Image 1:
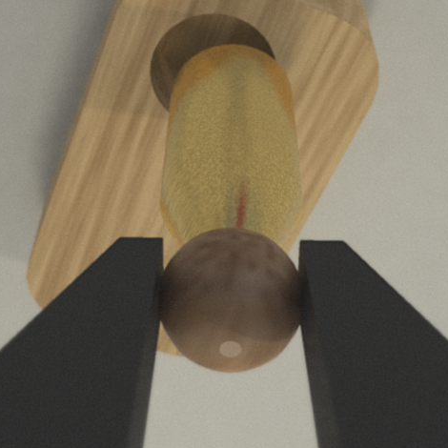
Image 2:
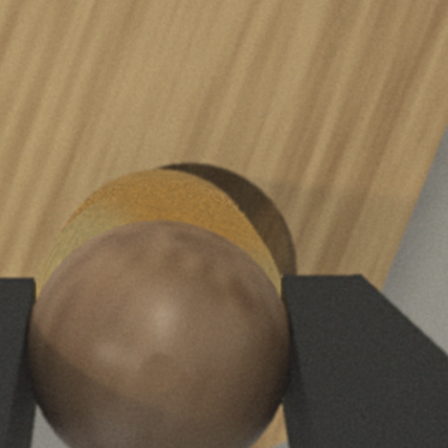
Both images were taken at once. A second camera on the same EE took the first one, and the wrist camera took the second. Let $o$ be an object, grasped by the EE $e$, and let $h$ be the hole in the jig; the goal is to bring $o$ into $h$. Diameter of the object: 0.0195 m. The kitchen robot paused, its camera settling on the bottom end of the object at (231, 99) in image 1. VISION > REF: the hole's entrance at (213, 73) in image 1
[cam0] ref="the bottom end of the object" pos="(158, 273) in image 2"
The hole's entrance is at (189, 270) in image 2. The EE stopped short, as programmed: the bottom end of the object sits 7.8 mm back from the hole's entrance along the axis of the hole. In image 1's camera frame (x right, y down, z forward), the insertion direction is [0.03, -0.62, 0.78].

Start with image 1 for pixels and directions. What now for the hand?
Shift the object 3 mm left and 1 mm to the near side. Then push it straight in.
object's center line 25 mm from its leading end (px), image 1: (231, 185)
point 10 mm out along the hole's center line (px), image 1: (212, 102)
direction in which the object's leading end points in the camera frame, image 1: [0.03, -0.62, 0.78]
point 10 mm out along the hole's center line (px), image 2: (191, 281)
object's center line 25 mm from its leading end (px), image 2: (158, 305)
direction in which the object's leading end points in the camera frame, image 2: [0.04, -0.14, 0.99]
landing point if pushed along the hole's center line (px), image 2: (158, 264)
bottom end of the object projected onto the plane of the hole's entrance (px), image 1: (231, 77)
